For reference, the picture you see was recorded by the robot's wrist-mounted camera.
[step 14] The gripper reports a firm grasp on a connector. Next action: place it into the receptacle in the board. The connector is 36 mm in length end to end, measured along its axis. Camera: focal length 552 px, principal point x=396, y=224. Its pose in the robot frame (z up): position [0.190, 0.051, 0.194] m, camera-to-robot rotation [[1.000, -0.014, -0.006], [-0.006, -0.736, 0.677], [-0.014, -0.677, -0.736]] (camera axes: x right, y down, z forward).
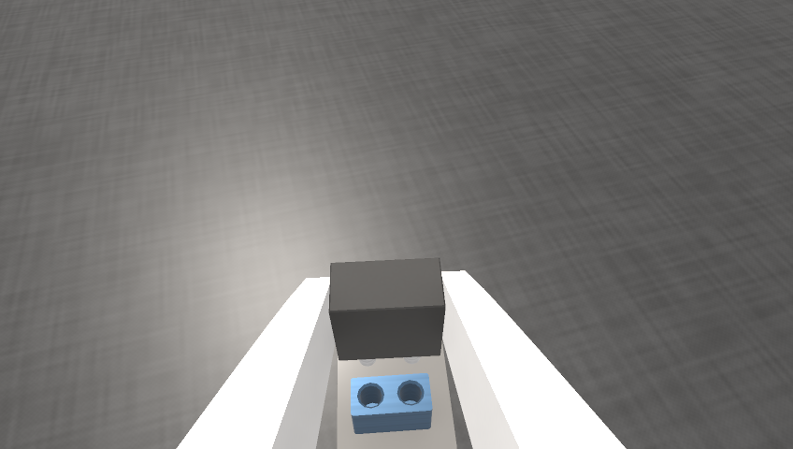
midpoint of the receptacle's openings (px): x=390, y=393
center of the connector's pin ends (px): x=389, y=357
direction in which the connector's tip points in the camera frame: [0.01, 0.63, 0.77]
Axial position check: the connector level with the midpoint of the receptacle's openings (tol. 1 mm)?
no
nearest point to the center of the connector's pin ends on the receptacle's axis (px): x=389, y=357
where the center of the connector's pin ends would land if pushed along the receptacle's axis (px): x=391, y=393
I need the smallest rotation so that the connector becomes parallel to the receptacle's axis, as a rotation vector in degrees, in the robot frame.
[-3, 0, 0]
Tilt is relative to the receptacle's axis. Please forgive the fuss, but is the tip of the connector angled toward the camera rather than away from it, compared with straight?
No
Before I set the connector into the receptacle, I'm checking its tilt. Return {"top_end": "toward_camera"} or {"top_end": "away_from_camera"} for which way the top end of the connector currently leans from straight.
{"top_end": "toward_camera"}
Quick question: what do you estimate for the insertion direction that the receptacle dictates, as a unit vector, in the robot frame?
[0.00, 0.00, -1.00]
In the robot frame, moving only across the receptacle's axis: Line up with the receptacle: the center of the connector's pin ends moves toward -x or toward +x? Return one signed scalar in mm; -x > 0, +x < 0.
0.2
